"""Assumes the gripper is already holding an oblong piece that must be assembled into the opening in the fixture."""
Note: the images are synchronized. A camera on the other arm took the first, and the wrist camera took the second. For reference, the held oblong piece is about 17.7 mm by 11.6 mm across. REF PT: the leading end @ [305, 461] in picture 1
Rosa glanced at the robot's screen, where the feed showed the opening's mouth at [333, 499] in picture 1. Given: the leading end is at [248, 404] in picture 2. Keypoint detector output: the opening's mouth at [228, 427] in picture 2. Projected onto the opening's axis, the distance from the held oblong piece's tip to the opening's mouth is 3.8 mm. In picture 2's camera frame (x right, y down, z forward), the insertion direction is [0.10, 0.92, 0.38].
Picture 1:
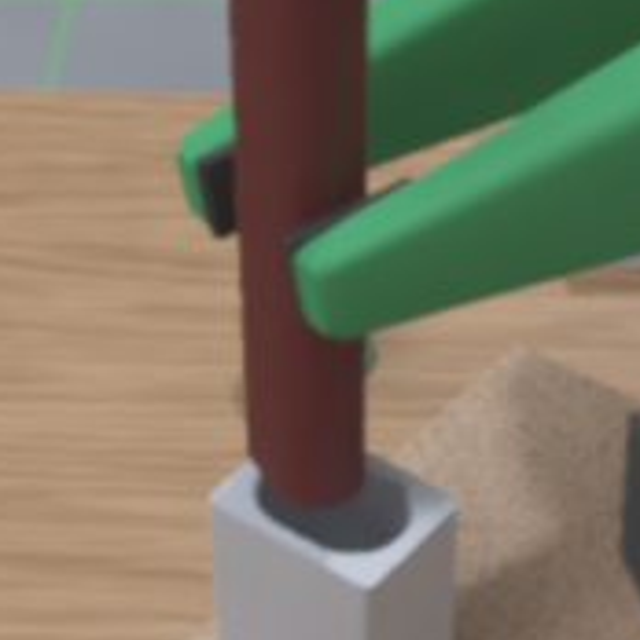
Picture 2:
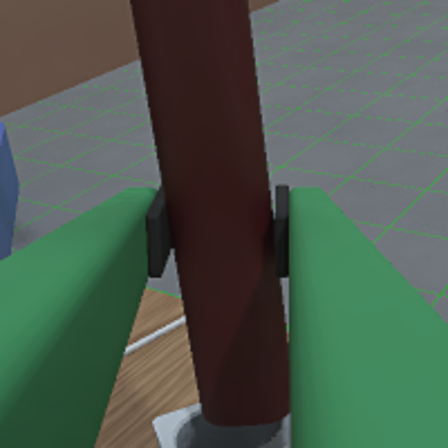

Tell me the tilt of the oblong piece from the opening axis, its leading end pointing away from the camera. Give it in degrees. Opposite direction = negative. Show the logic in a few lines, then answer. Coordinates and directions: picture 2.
Leading end at [248, 404]
50 mm back along its center line: [212, 158]
If it were straight, that would be at [212, 158]
The difference has a component of 0.0 px away from the camera
At about 2.26 px/mm, that's 0.0 / 2.26 = 0.0 mm
Its top leans asin(0.0 / 50) = 0° that way
So: 0
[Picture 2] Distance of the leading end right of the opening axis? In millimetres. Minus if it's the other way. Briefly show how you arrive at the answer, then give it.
Leading end at [248, 404], opening at [228, 427]
Gap along the axis ≈ 3.8 mm
Pushed straight in, it lands at [250, 420]
Its miss has a component of 23.2 px right
Scale that way ≈ 5.35 px/mm
Offset = 23.2 / 5.35 = 4.3 mm
So: 4.3
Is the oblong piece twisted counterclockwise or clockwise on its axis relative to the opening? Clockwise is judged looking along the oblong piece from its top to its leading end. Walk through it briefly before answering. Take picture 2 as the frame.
Across its leading end, its midline runs from [202, 407] to [294, 401]
Matched to the opening, that would run from [203, 419] to [291, 389]
So it's rolled about 23° clockwise
So: clockwise
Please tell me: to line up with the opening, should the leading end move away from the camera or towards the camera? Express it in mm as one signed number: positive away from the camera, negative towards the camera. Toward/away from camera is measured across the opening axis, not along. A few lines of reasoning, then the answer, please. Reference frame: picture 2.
Picture 2: leading end at [248, 404], opening at [228, 427]
Picture 1: leading end at [305, 461], opening at [333, 499]
Let g be the gap along the axis, d the offset away from picture 2's camera, and s the offset to the right in picture 2
s ≈ 4.3 mm
In picture 2 it looks 3.4 mm out along the axis: 0.77 g + 0.64 d - 0.01 s = 3.4
In picture 1 it looks 4.7 mm out along the axis: 0.72 g - 0.44 d + 0.54 s = 4.7
Solving: g = 3.8 mm, d = 0.8 mm
So: -0.8
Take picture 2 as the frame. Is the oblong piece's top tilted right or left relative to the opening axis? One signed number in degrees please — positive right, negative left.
0
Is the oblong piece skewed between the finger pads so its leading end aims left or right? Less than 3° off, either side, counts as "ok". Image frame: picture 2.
right
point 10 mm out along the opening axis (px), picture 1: [332, 439]
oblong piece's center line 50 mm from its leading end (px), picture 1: [299, 121]
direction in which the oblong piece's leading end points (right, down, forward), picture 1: [0.04, 0.76, 0.64]
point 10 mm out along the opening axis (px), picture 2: [221, 384]
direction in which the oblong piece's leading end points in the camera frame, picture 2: [0.10, 0.92, 0.38]
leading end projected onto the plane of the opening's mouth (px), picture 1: [305, 483]
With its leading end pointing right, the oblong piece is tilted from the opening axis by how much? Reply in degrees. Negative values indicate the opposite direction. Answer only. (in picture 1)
0
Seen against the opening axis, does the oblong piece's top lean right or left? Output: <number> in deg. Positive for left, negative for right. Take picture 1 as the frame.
0
